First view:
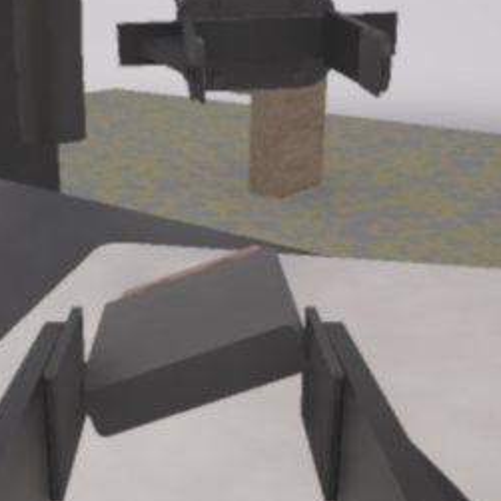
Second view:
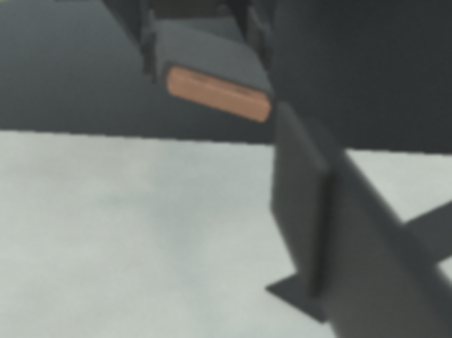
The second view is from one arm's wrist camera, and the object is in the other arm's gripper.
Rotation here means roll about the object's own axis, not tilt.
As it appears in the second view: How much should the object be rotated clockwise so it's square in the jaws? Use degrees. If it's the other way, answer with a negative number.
-20
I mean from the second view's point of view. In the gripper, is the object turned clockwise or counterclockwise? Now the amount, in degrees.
20 degrees clockwise
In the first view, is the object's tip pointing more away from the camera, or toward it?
Away
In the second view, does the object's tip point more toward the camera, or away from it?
Toward
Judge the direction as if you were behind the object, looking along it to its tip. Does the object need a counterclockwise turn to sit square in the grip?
No
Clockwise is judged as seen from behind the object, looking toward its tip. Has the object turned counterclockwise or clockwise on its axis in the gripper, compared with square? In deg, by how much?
20 degrees counterclockwise
